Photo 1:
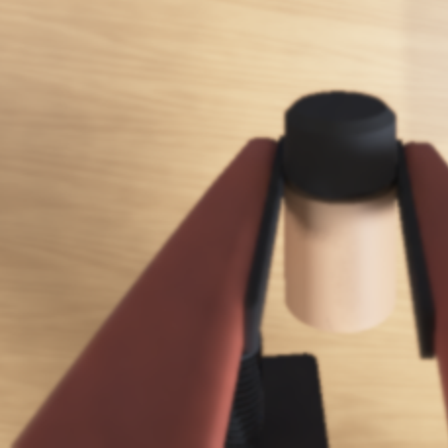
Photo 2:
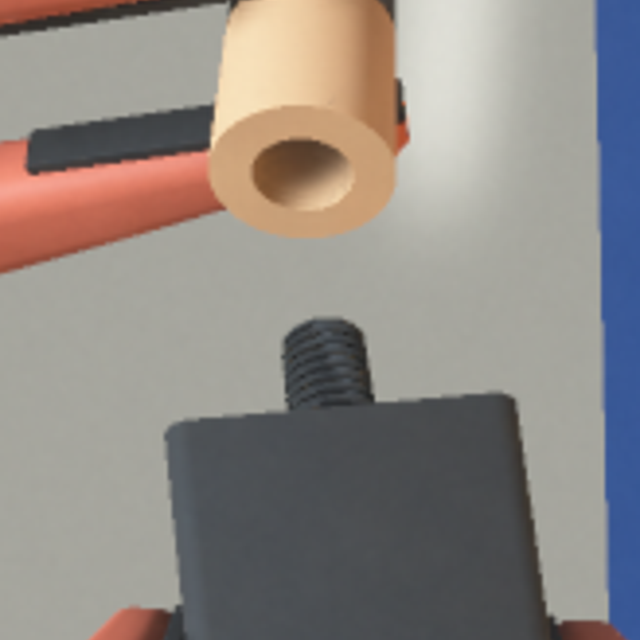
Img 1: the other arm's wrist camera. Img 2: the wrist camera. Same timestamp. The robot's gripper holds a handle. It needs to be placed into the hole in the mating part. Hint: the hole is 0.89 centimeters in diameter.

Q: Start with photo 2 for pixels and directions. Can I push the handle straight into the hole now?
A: Not yet. Tilt the handle's back end 7.7° left, pivoting on its tip. Move the handle 3 mm left and 15 mm to the near side. Then push it straight in.
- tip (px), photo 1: [236, 336]
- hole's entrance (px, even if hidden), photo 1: [339, 295]
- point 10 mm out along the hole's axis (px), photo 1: [339, 360]
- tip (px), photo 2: [323, 341]
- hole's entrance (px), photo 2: [302, 175]
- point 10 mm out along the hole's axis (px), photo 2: [296, 261]
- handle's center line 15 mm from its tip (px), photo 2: [340, 480]
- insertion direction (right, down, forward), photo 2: [0.04, -0.74, 0.67]
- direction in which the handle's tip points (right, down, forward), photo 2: [-0.10, -0.74, 0.67]
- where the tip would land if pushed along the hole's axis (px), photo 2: [325, 287]
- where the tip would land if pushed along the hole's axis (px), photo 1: [236, 294]
